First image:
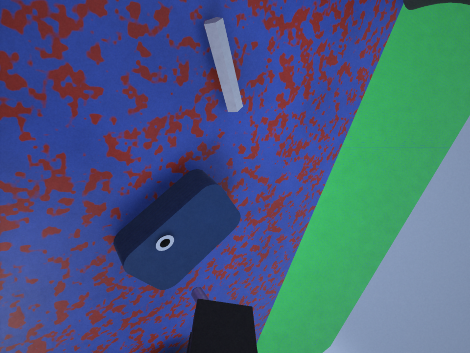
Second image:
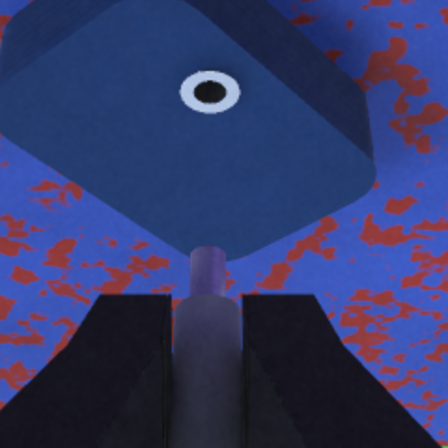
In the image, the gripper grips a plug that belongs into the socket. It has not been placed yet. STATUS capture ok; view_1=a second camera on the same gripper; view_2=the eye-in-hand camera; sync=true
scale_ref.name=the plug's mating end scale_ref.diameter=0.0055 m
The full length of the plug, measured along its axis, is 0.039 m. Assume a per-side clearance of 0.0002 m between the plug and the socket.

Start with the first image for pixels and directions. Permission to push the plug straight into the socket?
Yes. It's lined up and straight, so slide it straight in.
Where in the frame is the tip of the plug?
(195, 290)
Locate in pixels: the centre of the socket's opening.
(165, 243)
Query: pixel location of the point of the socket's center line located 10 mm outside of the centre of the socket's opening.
(172, 255)
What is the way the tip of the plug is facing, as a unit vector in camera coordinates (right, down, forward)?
[-0.58, -0.46, 0.67]
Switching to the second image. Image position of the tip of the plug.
(208, 251)
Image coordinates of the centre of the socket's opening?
(210, 92)
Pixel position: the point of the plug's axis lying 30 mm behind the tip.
(206, 432)
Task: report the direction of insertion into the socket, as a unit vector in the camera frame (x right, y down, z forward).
[0.00, -0.74, 0.67]
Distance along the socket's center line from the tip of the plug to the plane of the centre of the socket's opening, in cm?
3.48 cm
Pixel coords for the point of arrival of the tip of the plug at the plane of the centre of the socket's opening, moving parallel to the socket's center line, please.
(209, 92)
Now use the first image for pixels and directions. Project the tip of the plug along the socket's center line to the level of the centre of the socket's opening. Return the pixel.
(165, 243)
